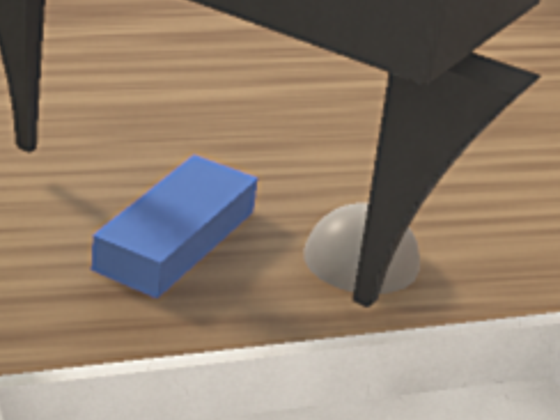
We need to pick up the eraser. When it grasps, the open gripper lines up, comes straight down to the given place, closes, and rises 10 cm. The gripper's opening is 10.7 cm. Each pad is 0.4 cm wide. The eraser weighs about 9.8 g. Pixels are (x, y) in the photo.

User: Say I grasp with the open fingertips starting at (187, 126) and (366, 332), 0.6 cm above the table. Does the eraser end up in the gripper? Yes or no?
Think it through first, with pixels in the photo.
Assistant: Way in: clear.
The fingers overlap it by 0.5 cm from their tips.
They only catch its edge, so the first finger pushes it aside.
Answer: No
